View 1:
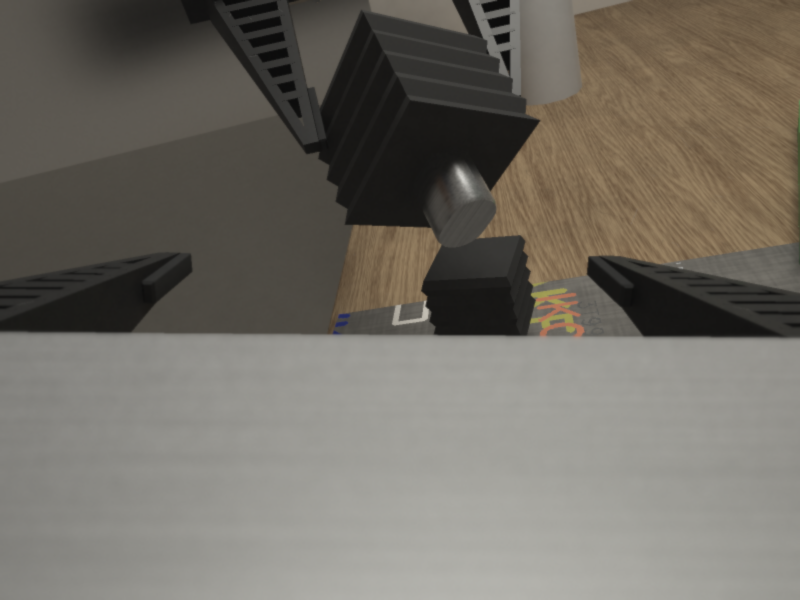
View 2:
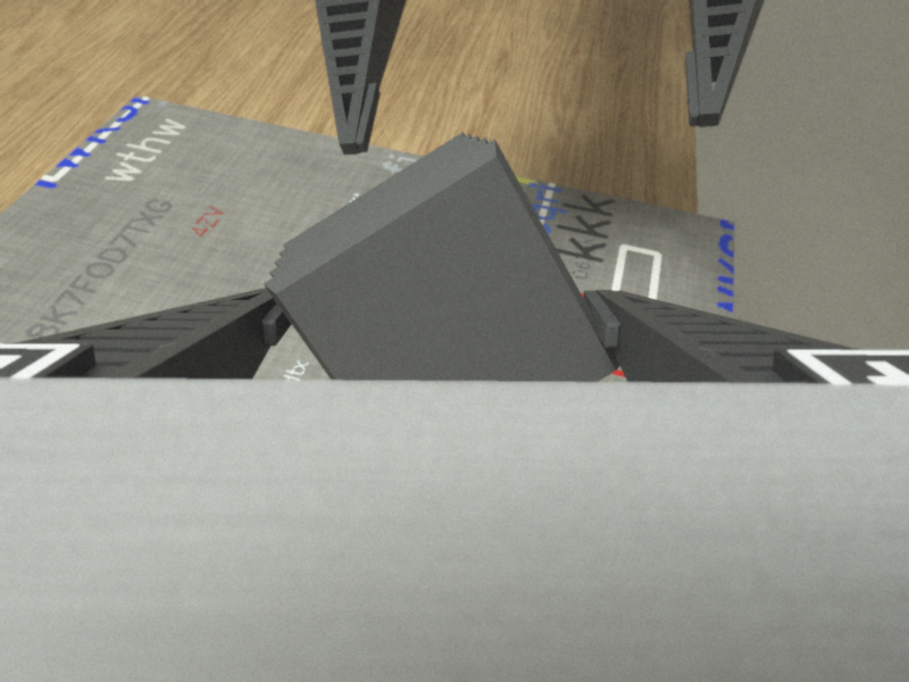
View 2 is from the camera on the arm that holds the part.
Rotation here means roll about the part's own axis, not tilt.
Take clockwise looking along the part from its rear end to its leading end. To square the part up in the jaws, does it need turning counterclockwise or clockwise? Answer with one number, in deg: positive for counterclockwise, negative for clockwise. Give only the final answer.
-31
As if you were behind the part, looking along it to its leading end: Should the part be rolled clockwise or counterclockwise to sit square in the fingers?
Clockwise
